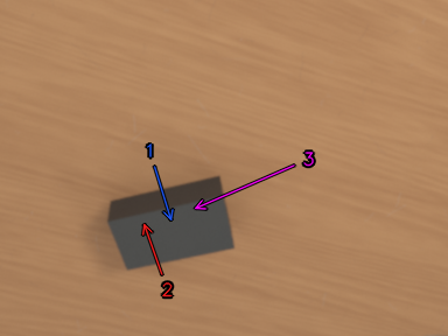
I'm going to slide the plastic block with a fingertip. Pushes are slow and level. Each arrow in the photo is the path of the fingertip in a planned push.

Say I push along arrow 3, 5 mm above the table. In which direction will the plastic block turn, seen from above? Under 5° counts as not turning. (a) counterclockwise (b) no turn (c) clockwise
b
